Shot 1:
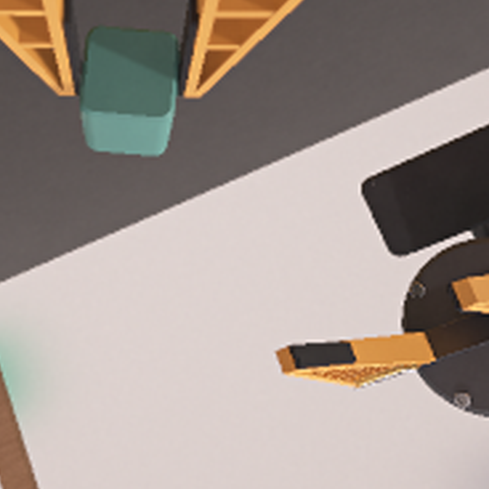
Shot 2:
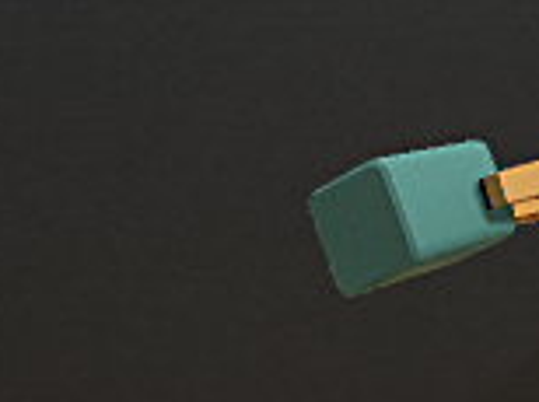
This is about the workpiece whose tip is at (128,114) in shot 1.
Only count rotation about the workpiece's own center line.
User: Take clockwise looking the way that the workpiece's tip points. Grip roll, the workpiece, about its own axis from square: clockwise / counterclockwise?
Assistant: Clockwise
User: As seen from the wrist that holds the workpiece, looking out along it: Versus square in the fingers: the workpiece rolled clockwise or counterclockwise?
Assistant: Clockwise
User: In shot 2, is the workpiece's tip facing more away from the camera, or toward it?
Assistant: Toward
